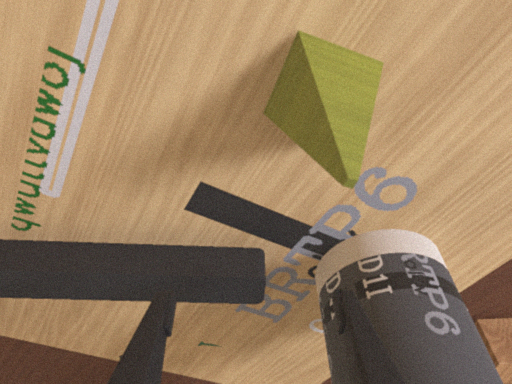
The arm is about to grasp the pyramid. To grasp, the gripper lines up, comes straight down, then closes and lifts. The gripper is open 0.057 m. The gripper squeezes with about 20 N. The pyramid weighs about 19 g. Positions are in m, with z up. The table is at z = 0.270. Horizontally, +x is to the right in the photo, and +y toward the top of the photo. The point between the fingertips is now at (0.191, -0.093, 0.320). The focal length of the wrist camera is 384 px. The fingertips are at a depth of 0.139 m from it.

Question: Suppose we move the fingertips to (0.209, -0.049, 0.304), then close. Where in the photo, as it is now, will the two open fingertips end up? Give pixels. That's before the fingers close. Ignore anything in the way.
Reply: (219, 173) and (397, 171)

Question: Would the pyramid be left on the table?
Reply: Yes
